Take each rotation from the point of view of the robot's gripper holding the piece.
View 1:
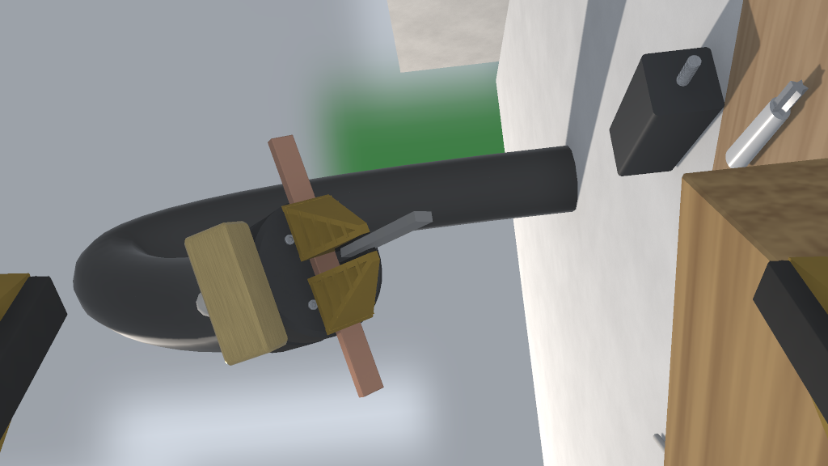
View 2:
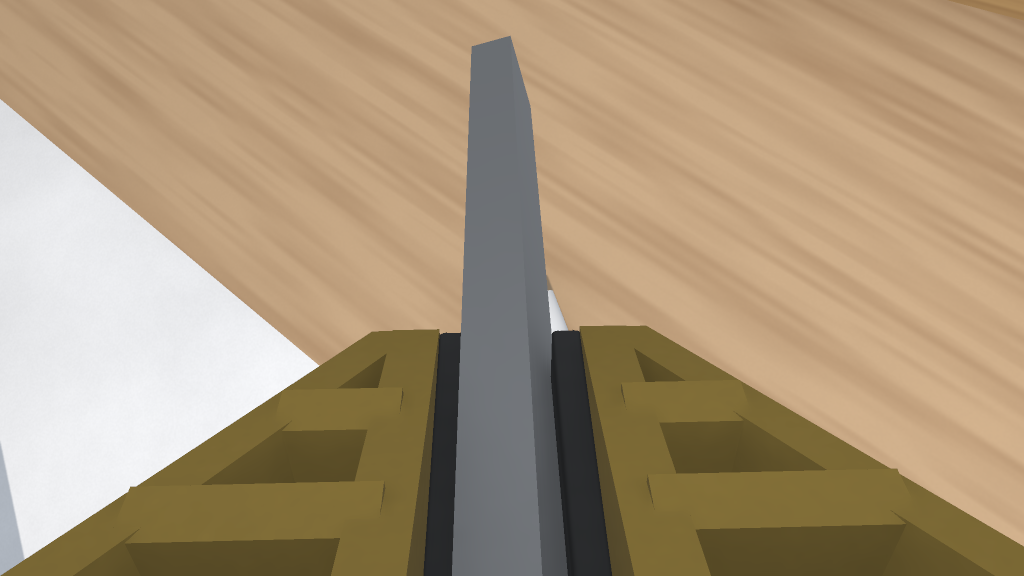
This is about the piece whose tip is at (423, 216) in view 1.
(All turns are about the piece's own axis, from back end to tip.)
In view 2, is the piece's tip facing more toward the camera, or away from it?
away
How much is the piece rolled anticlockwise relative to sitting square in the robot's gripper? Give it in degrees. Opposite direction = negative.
15.0
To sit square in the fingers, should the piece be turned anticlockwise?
no
